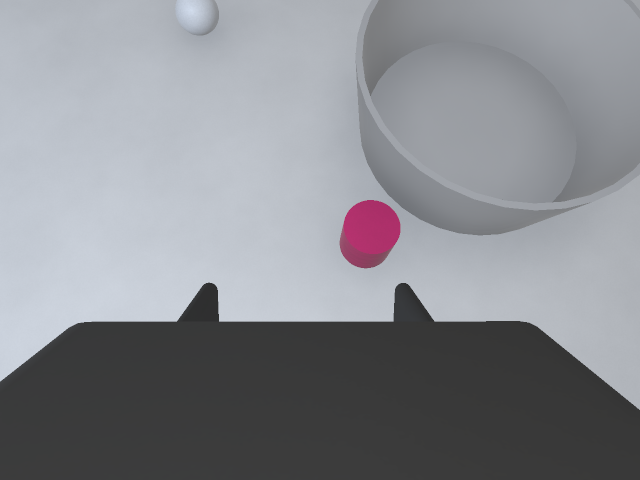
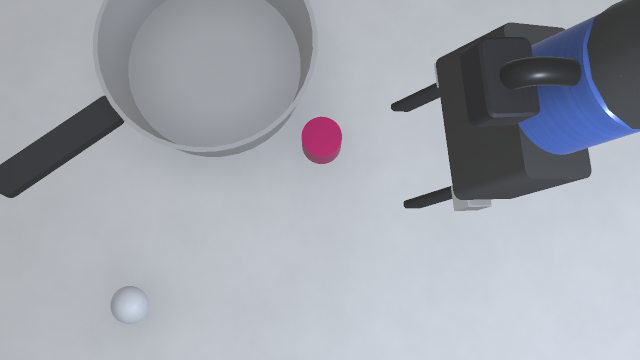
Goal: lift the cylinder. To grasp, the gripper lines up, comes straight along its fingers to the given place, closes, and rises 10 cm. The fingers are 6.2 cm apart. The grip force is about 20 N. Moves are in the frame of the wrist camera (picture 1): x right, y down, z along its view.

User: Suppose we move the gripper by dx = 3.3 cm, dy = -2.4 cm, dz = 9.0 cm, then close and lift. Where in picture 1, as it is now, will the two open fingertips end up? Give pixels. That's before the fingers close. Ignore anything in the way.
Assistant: (314, 237) and (425, 237)

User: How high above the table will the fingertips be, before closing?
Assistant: 2.3 cm

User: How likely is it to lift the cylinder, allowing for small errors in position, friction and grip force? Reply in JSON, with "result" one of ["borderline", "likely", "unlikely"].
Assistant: {"result": "likely"}

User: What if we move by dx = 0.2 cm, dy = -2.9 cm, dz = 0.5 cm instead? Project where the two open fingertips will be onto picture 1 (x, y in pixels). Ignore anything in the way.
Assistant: (227, 223) and (396, 224)

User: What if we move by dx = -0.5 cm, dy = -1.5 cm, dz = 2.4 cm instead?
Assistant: (220, 259) and (372, 259)

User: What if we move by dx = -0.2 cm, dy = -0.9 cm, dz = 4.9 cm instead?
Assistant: (238, 271) and (373, 271)

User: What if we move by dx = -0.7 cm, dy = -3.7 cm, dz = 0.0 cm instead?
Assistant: (198, 200) and (374, 201)

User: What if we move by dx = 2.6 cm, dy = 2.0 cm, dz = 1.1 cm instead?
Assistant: (295, 353) and (458, 352)

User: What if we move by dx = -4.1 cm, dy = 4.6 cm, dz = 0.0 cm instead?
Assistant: (102, 434) and (278, 432)

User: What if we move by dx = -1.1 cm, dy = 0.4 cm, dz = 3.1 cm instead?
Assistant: (210, 302) and (356, 302)

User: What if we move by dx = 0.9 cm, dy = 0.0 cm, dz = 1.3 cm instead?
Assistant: (249, 299) and (411, 299)
